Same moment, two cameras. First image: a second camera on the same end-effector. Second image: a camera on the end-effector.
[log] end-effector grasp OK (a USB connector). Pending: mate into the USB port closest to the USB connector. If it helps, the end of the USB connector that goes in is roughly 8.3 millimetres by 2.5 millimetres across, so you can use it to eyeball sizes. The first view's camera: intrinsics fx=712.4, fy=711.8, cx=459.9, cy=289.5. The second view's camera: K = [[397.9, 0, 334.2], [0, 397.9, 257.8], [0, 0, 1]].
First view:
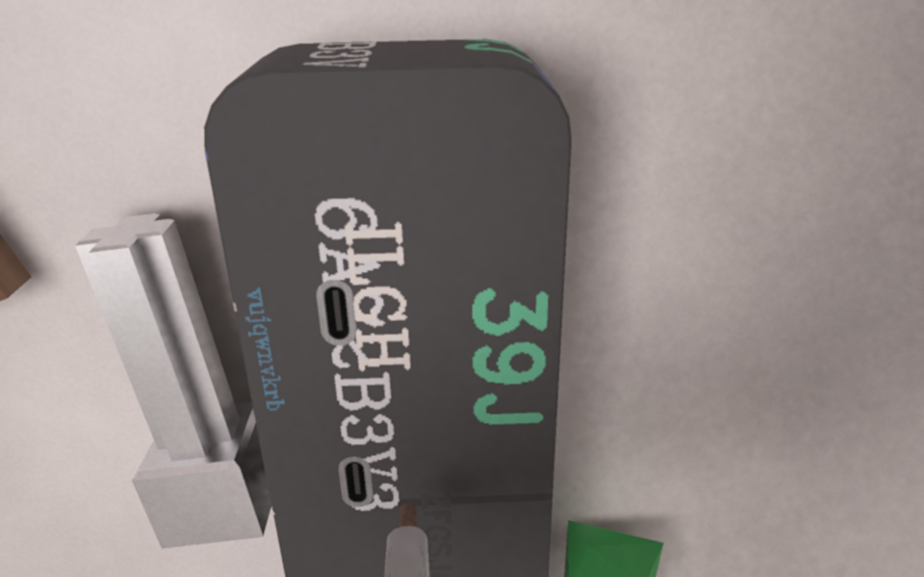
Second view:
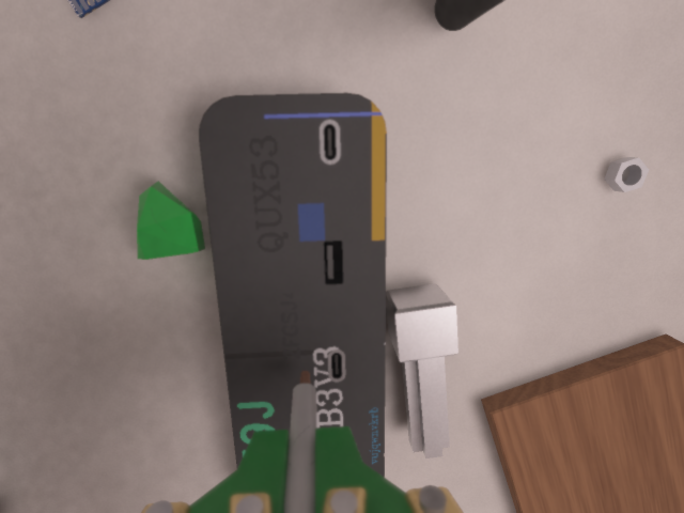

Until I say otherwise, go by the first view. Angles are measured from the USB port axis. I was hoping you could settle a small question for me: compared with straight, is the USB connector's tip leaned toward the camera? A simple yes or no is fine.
No
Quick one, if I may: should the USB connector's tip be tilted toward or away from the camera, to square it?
Toward
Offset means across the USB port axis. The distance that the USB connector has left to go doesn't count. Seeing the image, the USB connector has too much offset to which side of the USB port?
The right
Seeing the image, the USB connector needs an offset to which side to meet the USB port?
The left
